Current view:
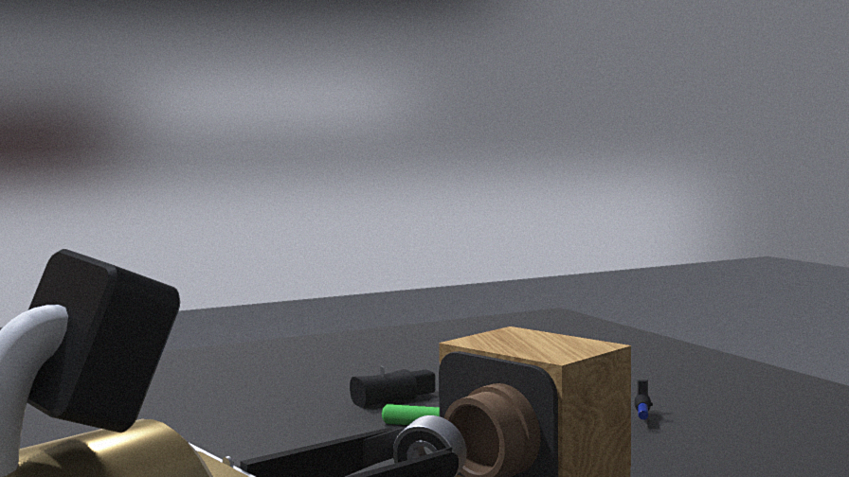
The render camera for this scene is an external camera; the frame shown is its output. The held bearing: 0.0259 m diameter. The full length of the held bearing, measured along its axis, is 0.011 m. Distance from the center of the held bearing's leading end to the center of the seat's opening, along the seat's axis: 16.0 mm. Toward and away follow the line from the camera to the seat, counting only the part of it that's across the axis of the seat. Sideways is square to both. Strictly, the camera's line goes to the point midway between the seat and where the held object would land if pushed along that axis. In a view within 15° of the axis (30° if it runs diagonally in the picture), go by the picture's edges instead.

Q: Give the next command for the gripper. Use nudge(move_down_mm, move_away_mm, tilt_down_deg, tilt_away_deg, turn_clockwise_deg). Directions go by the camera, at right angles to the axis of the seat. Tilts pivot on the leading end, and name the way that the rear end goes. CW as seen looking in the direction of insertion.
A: nudge(1.6, -4.4, -13, 17, 0)
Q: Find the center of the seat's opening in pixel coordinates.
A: (472, 439)
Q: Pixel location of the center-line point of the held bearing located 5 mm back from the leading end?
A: (430, 452)
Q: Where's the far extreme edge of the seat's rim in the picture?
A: (450, 446)
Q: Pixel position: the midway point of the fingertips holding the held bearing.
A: (426, 450)
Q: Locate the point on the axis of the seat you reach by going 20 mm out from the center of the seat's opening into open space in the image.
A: (436, 451)
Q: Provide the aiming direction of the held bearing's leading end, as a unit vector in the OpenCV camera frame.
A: [0.41, -0.19, 0.89]
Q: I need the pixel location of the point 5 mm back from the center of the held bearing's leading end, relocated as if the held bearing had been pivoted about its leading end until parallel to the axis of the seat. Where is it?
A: (426, 450)
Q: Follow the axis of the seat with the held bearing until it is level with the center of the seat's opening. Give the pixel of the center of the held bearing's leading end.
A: (463, 438)
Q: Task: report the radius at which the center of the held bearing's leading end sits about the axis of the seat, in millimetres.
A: 4.7 mm
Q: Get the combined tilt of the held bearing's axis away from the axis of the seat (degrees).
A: 21 degrees
